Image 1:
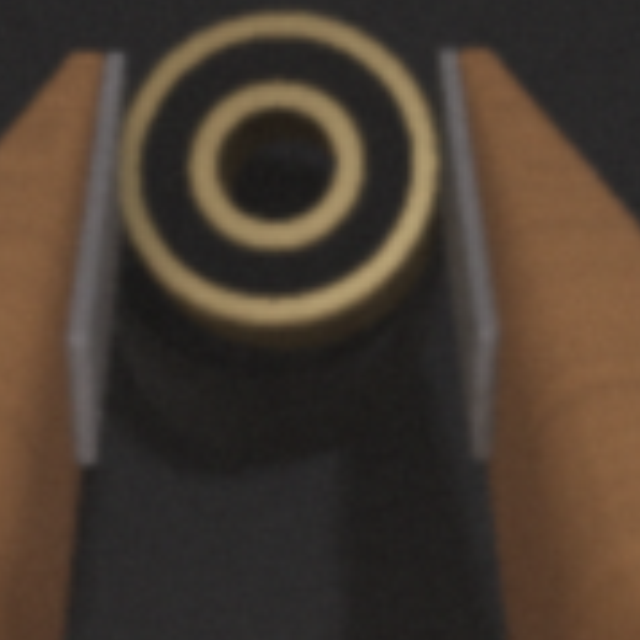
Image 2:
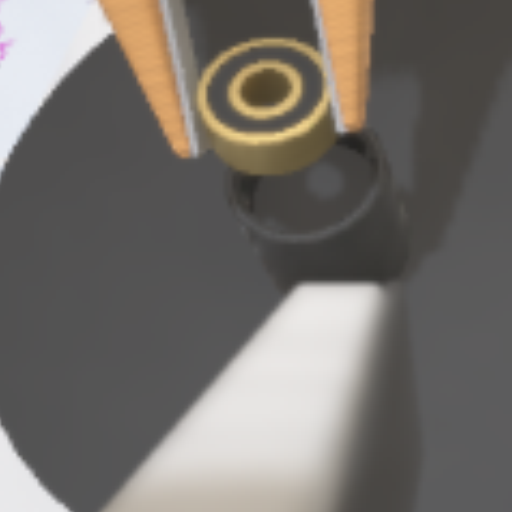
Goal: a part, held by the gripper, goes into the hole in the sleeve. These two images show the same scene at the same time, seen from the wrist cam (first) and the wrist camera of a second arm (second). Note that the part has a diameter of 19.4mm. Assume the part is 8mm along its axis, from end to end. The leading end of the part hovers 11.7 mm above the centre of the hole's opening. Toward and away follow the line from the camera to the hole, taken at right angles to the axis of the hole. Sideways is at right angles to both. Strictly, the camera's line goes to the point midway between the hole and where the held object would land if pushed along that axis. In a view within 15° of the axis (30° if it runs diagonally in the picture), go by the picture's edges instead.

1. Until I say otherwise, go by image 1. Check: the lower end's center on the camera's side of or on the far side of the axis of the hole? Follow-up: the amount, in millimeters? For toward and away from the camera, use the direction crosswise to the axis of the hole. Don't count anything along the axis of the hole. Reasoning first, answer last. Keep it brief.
Image 1: lower end at (288, 196), hole at (266, 218)
Image 2: lower end at (275, 121), hole at (305, 171)
Let g be the gap along the axis, d the offset away from image 1's camera, and s the offset to the right in image 1
s ≈ 1.6 mm
In image 1 it looks 1.2 mm out along the axis: 0.28 g + 0.96 d - 0.02 s = 1.2
In image 2 it looks 8.6 mm out along the axis: 0.56 g - 0.81 d + 0.18 s = 8.6
Solving: g = 11.7 mm, d = -2.1 mm
Final answer: Camera's side, 2.1 mm
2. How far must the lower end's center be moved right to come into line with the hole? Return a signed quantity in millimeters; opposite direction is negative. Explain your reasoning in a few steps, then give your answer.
Lower end at (288, 196), hole at (266, 218)
Gap along the axis ≈ 11.7 mm
Pushed straight in, it lands at (292, 246)
Its miss has a component of 22.9 px right
Scale that way ≈ 14.73 px/mm
Offset = 22.9 / 14.73 = 1.6 mm
Final answer: -1.6
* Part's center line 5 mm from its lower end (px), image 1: (281, 176)
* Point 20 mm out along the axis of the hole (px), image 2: (273, 99)
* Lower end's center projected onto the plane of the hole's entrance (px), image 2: (293, 162)
